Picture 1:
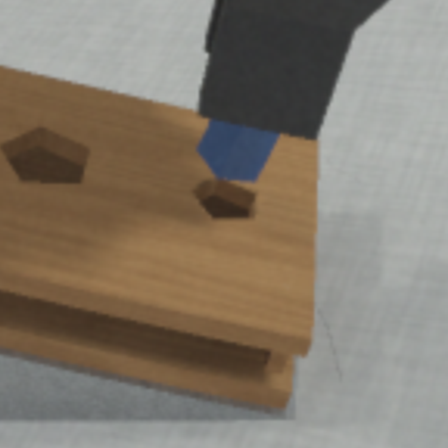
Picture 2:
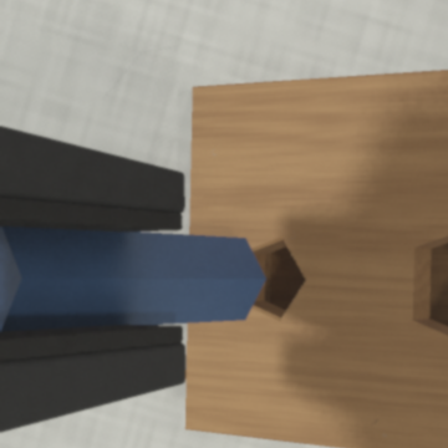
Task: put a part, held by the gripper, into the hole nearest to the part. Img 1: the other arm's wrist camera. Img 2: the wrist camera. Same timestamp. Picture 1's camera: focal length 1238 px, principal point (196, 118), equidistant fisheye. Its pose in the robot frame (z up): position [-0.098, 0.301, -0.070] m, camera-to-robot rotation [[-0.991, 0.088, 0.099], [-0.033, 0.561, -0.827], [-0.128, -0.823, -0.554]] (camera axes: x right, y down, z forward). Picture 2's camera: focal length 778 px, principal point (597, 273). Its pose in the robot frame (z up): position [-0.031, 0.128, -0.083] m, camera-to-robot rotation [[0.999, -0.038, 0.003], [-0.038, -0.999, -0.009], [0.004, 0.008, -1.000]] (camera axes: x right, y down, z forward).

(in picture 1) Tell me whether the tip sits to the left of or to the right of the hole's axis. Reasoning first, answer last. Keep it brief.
Tip at (229, 161), hole at (226, 198)
Gap along the axis ≈ 8.1 mm
Pushed straight in, it lands at (219, 196)
Its miss has a component of 7.4 px left
Scale that way ≈ 5.65 px/mm
Offset = 7.4 / 5.65 = 1.3 mm
So: Left

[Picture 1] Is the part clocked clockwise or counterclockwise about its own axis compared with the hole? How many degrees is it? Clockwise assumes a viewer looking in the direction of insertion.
2° counterclockwise
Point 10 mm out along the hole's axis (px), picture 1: (239, 154)
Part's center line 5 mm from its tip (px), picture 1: (239, 139)
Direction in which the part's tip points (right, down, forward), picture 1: [-0.35, 0.75, 0.56]
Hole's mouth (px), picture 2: (270, 278)
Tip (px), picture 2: (236, 279)
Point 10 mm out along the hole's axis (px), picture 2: (219, 279)
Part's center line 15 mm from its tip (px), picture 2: (132, 278)
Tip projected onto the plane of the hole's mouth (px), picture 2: (277, 278)

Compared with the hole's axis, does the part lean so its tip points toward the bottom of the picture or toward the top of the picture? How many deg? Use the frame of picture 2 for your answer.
1° down

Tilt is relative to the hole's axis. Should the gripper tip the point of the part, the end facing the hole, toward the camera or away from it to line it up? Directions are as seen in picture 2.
Away from it

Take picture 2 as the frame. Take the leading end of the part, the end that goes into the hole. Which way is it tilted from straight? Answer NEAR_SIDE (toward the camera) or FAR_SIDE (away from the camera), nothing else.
NEAR_SIDE
